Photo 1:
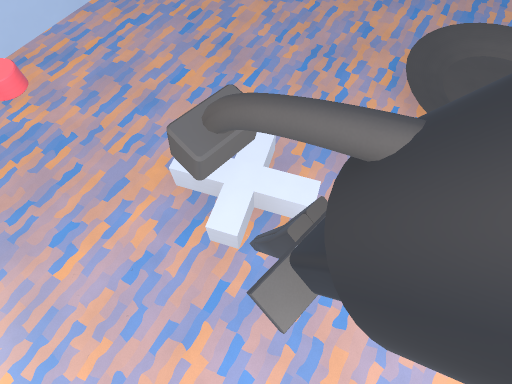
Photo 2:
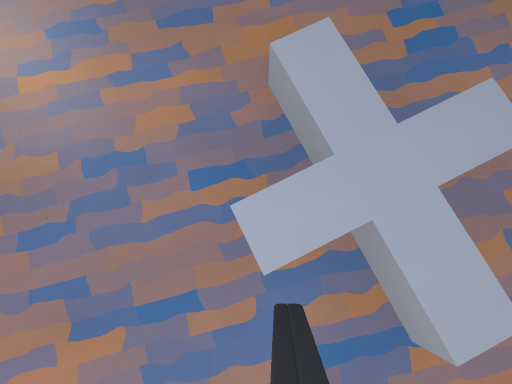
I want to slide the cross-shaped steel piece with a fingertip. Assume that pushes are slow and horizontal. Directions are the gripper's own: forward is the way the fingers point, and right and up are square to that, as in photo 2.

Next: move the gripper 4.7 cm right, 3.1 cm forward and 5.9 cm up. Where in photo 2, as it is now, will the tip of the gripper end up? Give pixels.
[400, 142]

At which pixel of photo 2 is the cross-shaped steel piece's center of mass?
[370, 180]

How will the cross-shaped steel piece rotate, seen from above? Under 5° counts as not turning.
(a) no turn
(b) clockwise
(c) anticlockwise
a
